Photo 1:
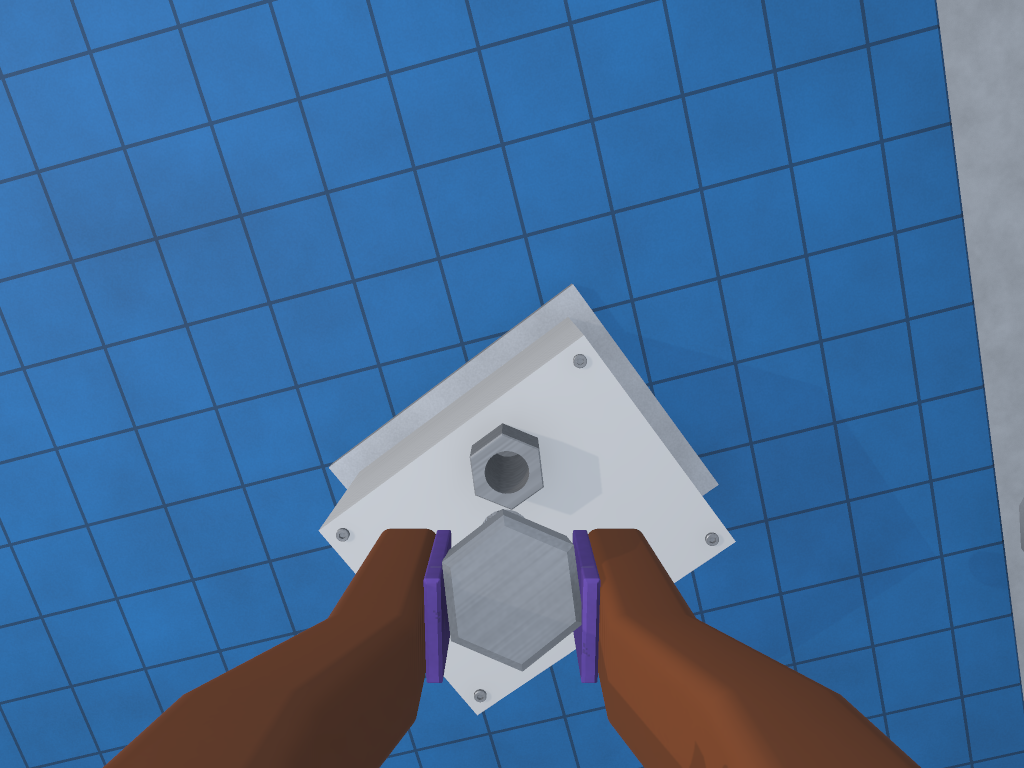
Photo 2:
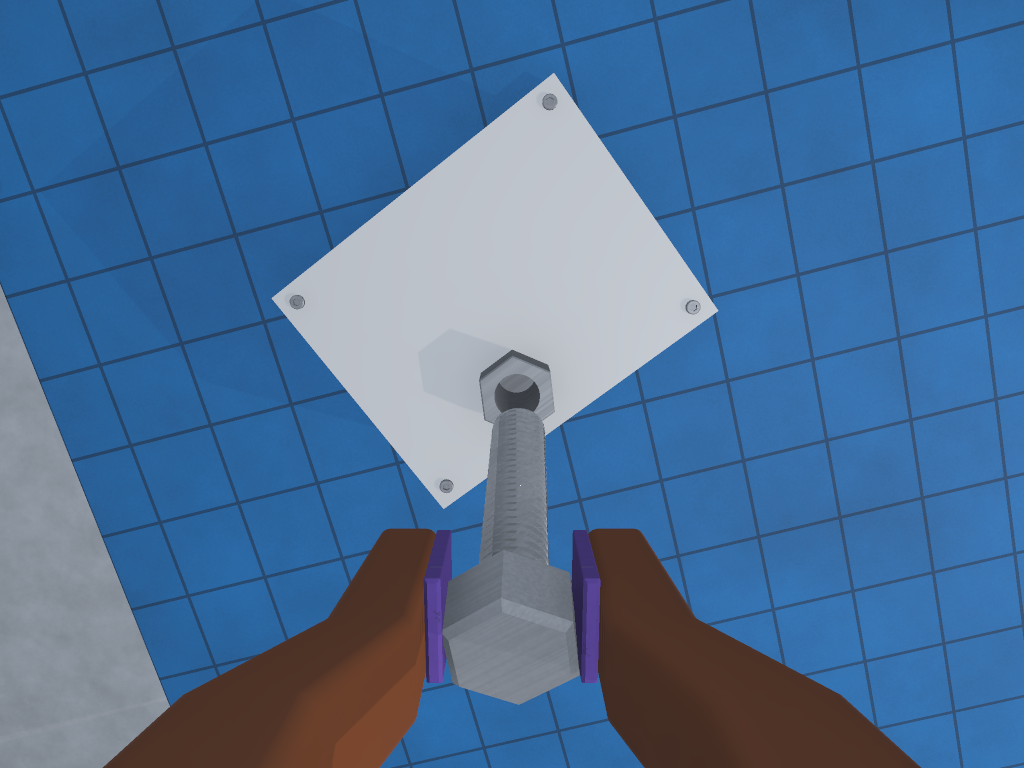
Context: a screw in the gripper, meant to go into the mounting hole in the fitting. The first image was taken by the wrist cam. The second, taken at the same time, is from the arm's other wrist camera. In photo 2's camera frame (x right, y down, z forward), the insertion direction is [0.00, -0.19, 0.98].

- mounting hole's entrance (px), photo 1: (506, 472)
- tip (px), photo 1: (505, 534)
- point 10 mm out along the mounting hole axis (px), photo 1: (506, 484)
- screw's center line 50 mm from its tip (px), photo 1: (510, 576)
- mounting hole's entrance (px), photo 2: (517, 396)
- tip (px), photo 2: (518, 429)
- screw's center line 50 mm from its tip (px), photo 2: (513, 595)
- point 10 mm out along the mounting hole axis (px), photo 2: (517, 404)
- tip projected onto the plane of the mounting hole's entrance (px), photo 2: (517, 392)
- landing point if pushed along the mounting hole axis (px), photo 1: (506, 476)

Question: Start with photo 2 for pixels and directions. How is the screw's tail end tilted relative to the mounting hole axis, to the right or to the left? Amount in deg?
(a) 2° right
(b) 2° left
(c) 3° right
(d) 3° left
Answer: b

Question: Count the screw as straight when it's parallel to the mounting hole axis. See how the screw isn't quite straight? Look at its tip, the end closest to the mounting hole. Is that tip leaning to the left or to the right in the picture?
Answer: Right

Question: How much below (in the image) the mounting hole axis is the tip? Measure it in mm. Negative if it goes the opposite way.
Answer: -1

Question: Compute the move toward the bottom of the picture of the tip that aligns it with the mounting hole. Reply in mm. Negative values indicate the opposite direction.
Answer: 1

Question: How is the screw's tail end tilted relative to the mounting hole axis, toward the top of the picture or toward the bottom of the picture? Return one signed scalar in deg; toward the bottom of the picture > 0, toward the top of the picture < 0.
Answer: 16

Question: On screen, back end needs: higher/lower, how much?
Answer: Higher, 16°

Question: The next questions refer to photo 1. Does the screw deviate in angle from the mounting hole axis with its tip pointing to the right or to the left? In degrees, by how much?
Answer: left, 1°
